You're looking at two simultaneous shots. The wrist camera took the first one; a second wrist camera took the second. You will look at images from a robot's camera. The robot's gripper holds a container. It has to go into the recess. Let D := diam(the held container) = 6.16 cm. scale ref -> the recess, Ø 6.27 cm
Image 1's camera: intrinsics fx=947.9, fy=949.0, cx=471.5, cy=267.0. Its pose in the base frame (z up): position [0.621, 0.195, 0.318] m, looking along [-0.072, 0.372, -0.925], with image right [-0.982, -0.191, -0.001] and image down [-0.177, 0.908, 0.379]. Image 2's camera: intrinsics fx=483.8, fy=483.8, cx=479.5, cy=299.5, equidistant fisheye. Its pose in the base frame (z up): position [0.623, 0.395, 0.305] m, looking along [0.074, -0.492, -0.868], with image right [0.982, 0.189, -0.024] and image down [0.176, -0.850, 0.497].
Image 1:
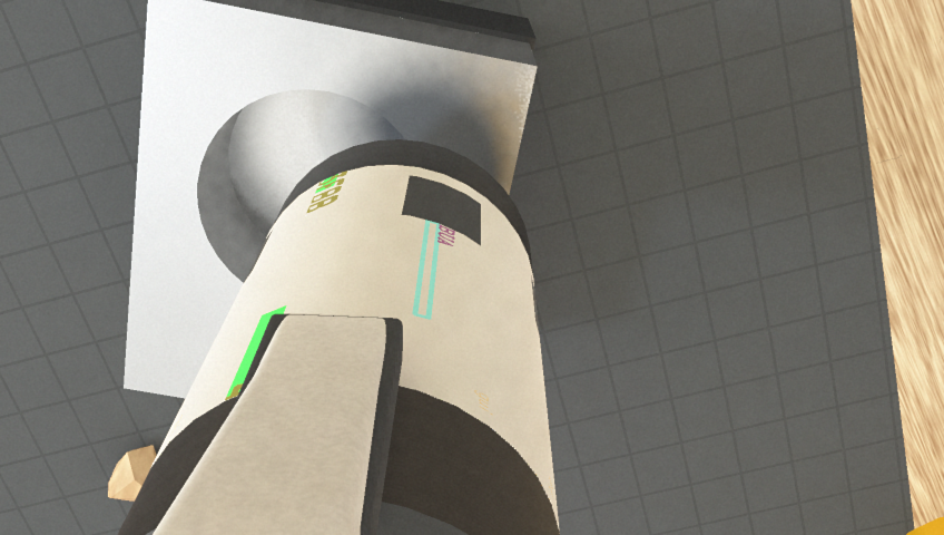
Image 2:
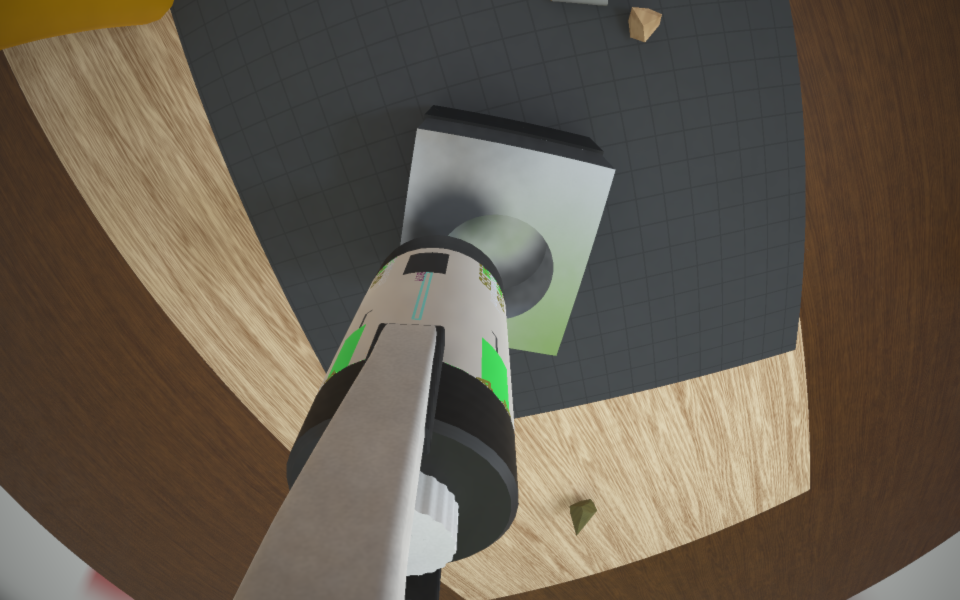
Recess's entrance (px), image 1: (313, 204)
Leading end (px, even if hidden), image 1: (402, 259)
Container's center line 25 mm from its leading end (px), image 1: (393, 309)
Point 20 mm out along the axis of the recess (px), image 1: (300, 229)
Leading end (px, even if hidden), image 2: (439, 295)
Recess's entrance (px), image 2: (494, 270)
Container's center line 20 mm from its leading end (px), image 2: (435, 315)
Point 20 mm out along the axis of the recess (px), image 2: (495, 287)
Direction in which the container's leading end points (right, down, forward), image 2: [0.01, -0.44, 0.90]
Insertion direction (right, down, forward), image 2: [0.02, -0.50, 0.87]
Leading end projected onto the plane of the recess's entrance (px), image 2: (445, 265)
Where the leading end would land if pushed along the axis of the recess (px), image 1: (410, 214)
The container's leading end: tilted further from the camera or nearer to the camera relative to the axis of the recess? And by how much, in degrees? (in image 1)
Nearer, 4 deg
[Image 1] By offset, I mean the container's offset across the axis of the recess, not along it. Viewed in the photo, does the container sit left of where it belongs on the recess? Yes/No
No
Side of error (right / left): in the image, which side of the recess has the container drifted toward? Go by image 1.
Right
